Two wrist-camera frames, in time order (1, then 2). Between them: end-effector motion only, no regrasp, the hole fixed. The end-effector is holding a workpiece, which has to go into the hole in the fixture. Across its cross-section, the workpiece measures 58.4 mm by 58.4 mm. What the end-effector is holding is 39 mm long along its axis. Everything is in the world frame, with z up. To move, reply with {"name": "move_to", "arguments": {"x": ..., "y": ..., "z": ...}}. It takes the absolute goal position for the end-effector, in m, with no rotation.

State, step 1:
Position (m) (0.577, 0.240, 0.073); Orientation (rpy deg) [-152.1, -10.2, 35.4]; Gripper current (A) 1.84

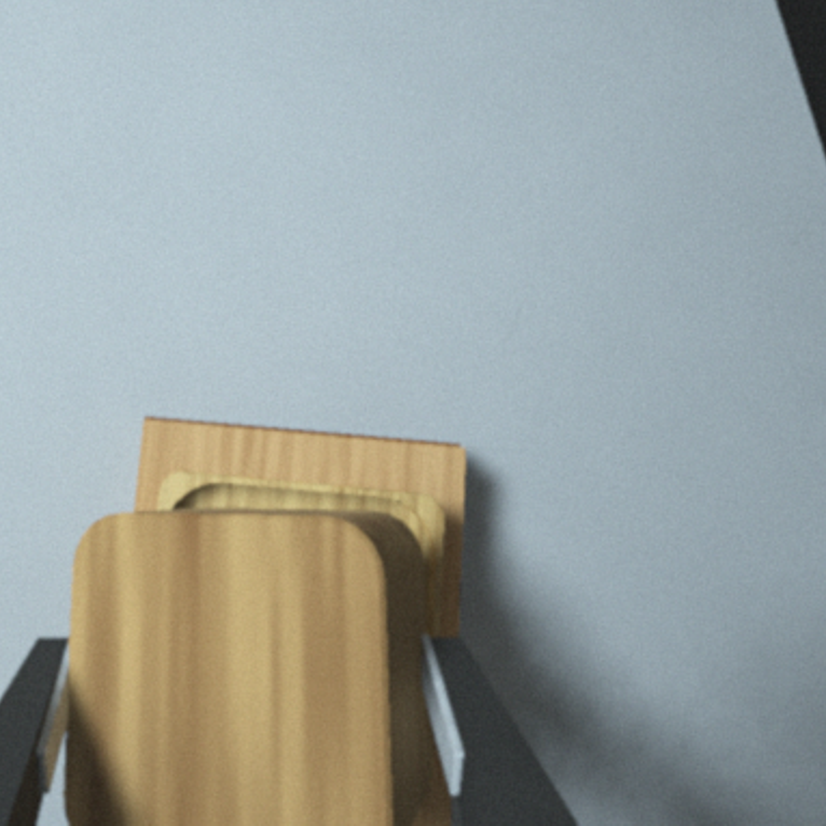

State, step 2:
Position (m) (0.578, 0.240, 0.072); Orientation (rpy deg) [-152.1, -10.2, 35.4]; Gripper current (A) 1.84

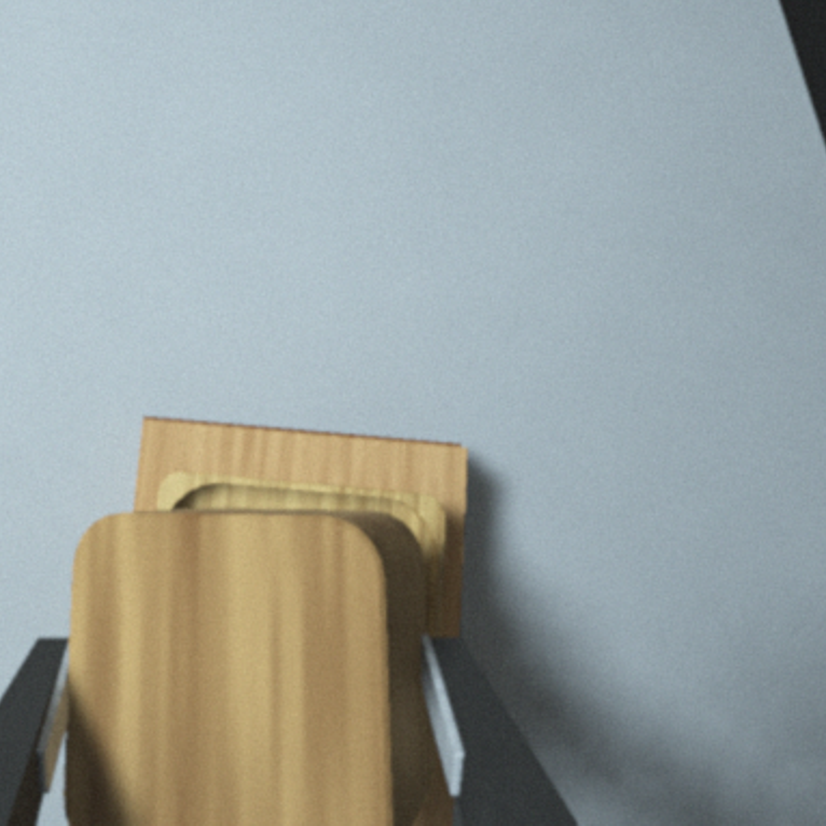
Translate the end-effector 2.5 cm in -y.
{"name": "move_to", "arguments": {"x": 0.578, "y": 0.215, "z": 0.072}}
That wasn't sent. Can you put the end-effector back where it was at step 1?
{"name": "move_to", "arguments": {"x": 0.577, "y": 0.240, "z": 0.073}}
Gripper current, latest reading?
1.84 A
